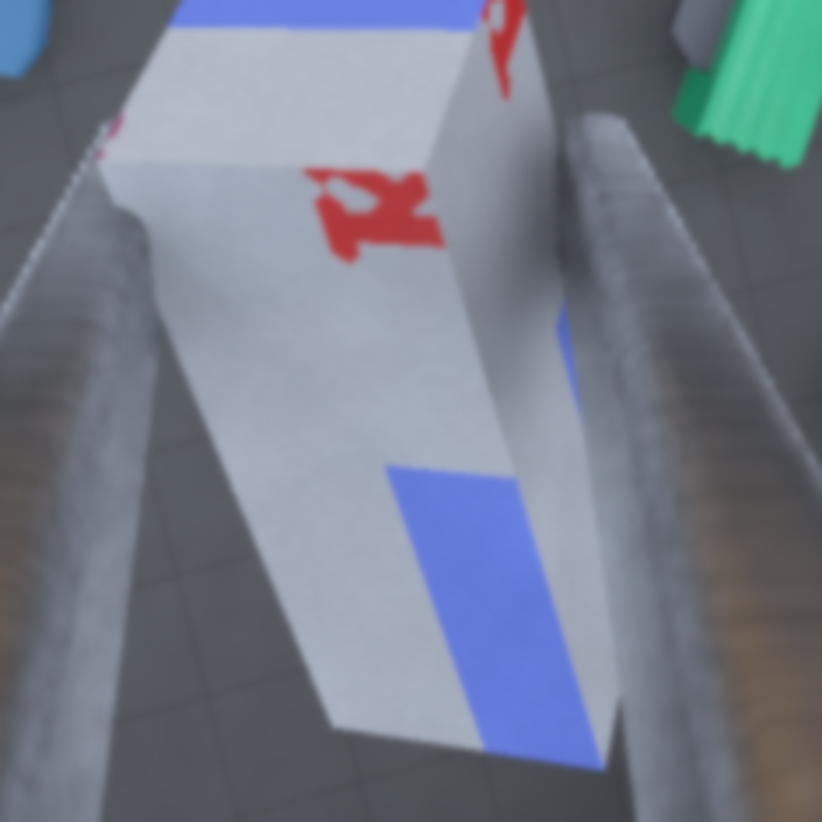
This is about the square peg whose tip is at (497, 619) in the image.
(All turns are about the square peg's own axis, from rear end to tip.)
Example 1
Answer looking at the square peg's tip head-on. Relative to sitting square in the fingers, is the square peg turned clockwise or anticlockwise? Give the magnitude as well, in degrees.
anticlockwise, 17°
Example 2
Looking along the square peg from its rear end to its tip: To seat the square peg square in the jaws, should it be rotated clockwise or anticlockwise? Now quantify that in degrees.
anticlockwise, 17°
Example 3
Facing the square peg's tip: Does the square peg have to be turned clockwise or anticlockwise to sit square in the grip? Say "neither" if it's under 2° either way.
clockwise
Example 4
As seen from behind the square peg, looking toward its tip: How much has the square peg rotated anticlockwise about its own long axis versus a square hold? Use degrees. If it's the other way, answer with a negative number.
-17
